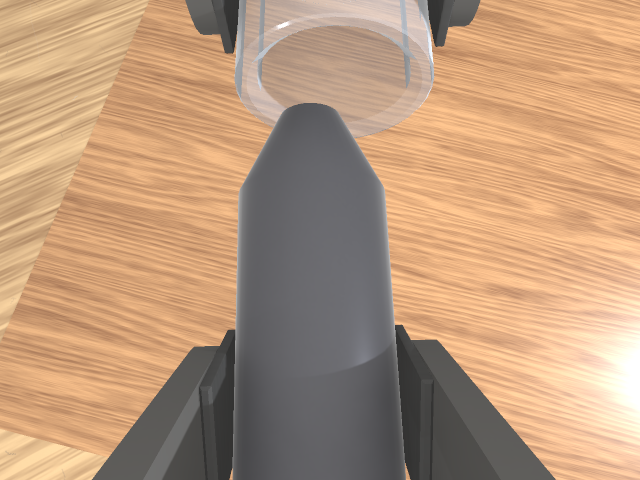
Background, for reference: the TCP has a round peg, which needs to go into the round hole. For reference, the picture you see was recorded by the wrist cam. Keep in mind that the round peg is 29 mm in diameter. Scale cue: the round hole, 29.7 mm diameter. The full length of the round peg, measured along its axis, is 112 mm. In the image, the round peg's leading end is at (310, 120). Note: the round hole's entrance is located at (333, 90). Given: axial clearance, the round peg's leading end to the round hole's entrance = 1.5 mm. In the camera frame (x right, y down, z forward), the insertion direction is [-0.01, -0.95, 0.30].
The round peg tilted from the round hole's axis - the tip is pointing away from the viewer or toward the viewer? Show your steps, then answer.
If it were straight, the round peg would be seen about 58° from end-on
It's seen about 59° from end-on
Its rear end leans 59 - 58 = 1° away from the viewer, so its tip points toward the viewer
Answer: Toward
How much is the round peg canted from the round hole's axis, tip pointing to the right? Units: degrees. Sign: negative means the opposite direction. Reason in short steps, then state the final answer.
Tip at (310, 120)
50 mm back along its center line: (316, 367)
If it were straight, that would be at (309, 367)
The difference has a component of 6.6 px to the right
At about 5.6 px/mm, that's 6.6 / 5.6 = 1.2 mm
Its rear end leans asin(1.2 / 50) = 1° that way, so its tip points to the left
Answer: -1
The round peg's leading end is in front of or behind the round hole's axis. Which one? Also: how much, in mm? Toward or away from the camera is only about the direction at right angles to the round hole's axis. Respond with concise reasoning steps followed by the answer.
Tip at (310, 120), round hole at (333, 90)
Gap along the axis ≈ 1.5 mm
Pushed straight in, it lands at (310, 113)
Its miss has a component of 22.4 px away from the viewer
Scale that way ≈ 2.91 px/mm
Offset = 22.4 / 2.91 = 7.7 mm
Answer: 7.7 mm behind
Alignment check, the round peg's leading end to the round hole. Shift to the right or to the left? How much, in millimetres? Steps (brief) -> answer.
Tip at (310, 120), round hole at (333, 90)
Gap along the axis ≈ 1.5 mm
Pushed straight in, it lands at (310, 113)
Its miss has a component of 24.0 px to the left
Scale that way ≈ 4.92 px/mm
Offset = 24.0 / 4.92 = 4.9 mm
Answer: 4.9 mm right
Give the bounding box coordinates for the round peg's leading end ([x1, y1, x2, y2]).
[279, 102, 340, 135]
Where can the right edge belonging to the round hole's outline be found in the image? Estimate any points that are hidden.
(410, 90)
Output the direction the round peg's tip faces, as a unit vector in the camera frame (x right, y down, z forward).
[-0.03, -0.96, 0.27]
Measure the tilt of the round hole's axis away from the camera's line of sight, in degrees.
54
